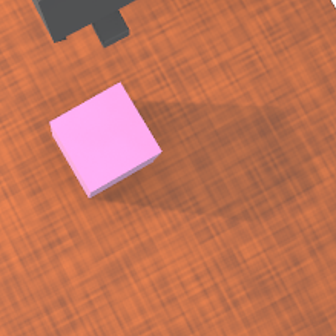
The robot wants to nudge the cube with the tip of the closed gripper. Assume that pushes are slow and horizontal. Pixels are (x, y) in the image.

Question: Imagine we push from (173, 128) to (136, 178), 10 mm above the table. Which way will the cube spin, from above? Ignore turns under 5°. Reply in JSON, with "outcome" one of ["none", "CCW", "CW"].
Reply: {"outcome": "CW"}
